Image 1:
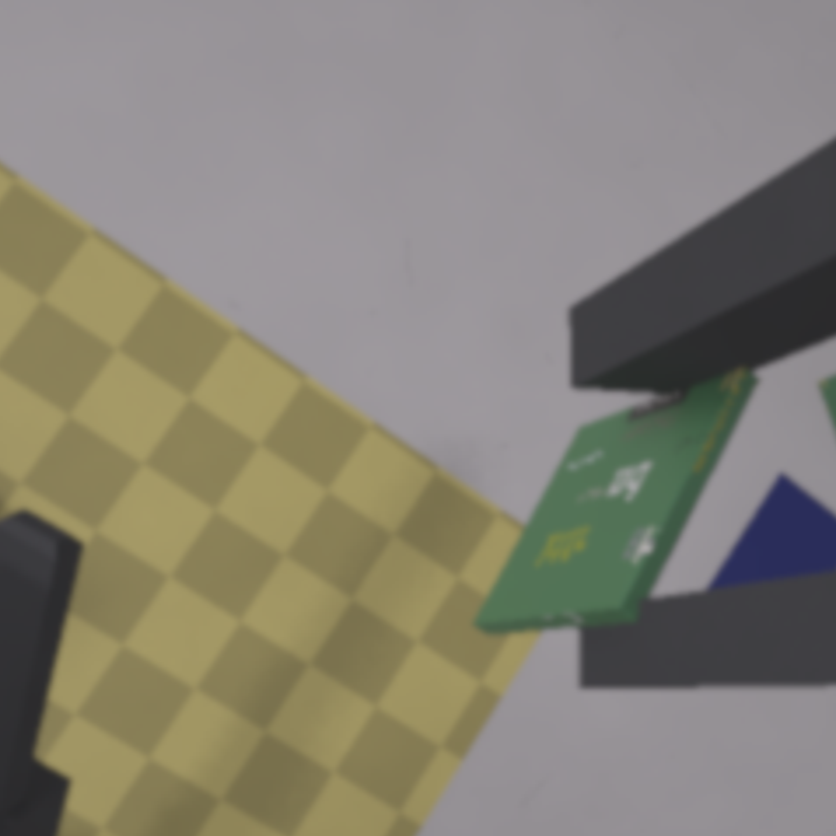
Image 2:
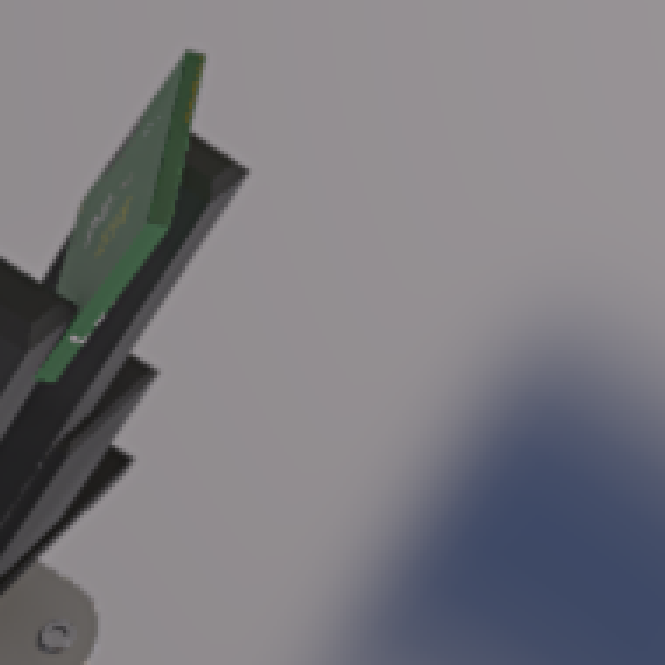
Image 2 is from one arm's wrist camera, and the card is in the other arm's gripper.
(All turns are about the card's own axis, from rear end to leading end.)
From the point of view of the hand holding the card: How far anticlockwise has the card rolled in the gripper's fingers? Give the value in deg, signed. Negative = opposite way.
-31
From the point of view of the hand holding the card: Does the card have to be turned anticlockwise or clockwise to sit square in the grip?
anticlockwise
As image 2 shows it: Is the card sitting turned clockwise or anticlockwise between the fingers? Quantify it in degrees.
31° anticlockwise
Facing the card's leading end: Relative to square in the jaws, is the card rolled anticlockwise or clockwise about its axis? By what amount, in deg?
31° anticlockwise
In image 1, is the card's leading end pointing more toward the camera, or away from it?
away
